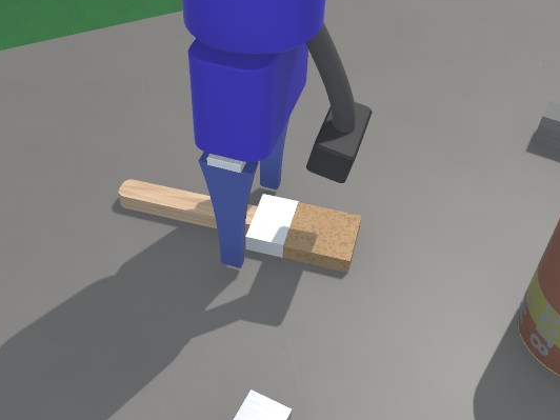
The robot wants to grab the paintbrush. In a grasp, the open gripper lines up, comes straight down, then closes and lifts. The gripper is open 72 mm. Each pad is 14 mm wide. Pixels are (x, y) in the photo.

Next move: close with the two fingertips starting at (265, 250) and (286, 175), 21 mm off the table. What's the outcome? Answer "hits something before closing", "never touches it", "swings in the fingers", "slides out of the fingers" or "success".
never touches it
